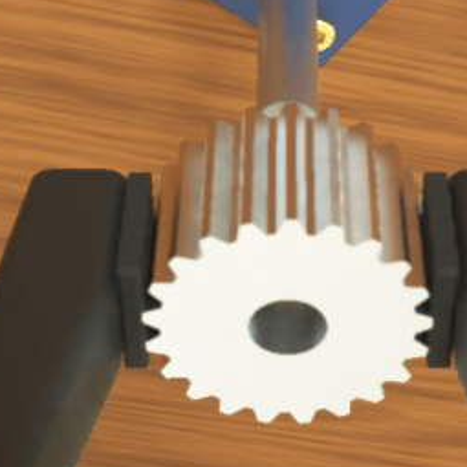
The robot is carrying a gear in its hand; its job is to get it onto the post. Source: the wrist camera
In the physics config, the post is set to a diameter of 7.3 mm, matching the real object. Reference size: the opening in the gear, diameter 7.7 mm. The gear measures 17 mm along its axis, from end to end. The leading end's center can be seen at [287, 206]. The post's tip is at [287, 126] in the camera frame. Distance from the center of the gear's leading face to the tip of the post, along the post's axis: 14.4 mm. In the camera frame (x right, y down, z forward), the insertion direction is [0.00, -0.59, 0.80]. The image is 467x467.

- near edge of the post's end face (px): [287, 101]
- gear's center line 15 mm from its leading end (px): [287, 313]
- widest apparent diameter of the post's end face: 65 px
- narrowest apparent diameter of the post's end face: 50 px
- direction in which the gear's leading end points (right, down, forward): [0.00, -0.59, 0.80]
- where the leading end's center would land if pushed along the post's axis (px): [287, 118]

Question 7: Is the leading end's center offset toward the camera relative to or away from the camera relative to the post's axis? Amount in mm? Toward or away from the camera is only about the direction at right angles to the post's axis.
toward, 1 mm
